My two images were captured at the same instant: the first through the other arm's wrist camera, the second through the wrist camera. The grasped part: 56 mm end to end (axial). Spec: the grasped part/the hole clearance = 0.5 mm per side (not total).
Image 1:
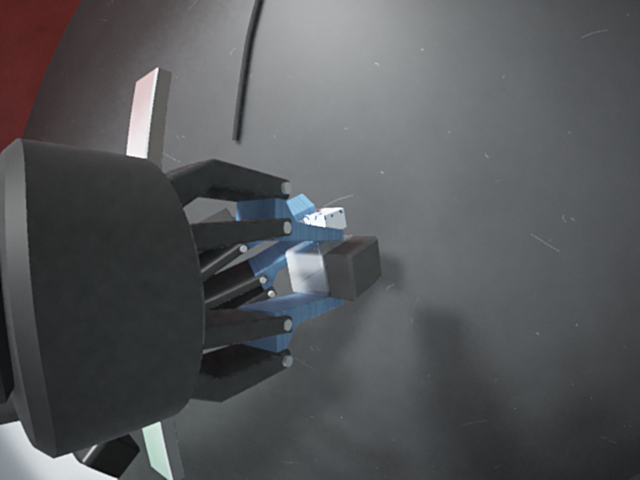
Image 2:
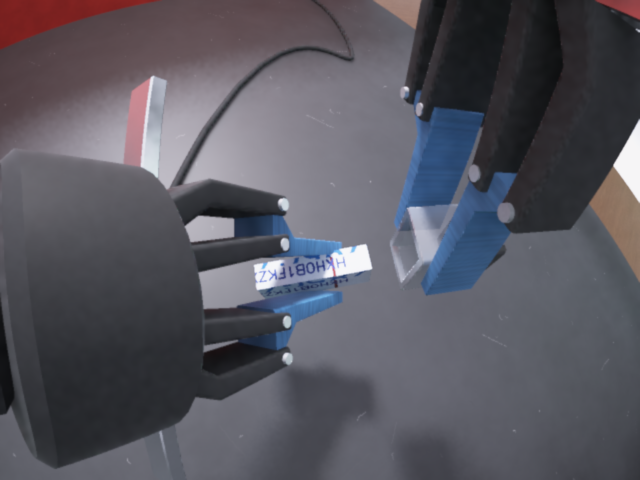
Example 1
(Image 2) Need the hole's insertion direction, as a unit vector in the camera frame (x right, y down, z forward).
[0.99, -0.10, 0.10]

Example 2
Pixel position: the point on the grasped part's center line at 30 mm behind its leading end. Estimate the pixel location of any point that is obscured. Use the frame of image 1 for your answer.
[302, 221]

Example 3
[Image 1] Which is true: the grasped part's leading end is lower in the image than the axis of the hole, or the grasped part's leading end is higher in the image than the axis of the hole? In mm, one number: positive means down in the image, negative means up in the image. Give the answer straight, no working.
-24.8

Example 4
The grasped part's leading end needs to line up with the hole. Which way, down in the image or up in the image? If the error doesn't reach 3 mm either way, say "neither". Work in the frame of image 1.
down

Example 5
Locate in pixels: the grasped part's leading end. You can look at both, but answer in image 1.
[335, 221]

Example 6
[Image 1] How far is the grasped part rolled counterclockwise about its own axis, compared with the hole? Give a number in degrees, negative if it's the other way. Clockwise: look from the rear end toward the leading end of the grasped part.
-1

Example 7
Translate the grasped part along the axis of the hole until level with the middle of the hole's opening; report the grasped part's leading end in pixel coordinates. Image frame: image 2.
[377, 262]

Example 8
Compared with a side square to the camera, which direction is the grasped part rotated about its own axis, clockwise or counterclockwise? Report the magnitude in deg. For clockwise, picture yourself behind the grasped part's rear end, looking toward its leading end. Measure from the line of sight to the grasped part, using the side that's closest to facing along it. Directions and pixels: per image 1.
clockwise, 15°

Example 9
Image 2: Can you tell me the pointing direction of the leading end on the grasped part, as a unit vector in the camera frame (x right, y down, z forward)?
[0.98, -0.18, 0.00]

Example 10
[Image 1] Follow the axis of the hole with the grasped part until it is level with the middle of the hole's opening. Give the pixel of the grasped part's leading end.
[342, 221]

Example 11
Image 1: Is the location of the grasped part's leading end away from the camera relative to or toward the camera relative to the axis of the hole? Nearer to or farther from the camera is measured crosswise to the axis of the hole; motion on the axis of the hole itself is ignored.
away

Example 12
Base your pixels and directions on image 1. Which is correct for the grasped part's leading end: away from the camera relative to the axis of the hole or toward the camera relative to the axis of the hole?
away

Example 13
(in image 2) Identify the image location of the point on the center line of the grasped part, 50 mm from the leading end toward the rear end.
[272, 281]

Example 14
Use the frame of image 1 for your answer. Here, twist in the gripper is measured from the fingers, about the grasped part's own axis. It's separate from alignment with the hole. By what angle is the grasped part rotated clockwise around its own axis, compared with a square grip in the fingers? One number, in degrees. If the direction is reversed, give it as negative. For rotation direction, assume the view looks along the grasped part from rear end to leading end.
-24

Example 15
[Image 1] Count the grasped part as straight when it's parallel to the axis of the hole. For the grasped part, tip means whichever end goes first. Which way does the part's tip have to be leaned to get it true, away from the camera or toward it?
Away

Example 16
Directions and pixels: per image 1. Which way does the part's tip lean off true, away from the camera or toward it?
Toward

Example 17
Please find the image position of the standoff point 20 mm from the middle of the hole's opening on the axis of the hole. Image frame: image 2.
[355, 257]

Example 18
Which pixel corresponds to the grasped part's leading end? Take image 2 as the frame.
[367, 263]

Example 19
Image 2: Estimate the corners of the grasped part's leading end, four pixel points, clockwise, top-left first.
[366, 244], [371, 268], [369, 281], [364, 259]

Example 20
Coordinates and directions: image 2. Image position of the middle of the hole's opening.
[404, 251]

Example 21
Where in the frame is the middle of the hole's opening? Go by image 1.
[306, 262]

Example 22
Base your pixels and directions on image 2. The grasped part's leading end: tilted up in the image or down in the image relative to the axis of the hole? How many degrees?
up, 4°
